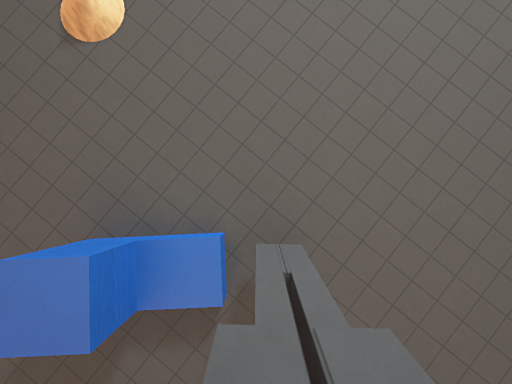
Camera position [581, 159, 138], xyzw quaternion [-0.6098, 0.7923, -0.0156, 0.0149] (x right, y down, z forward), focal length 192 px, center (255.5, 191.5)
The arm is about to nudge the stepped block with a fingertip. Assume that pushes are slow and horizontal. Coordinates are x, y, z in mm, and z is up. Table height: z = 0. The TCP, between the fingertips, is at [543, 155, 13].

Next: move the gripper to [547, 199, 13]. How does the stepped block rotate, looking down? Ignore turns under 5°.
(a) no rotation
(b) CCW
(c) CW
a

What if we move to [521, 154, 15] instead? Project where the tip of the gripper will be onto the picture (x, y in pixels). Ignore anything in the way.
[289, 291]

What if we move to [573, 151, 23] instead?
[273, 210]

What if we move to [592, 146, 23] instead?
[273, 178]

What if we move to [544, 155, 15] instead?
[278, 255]
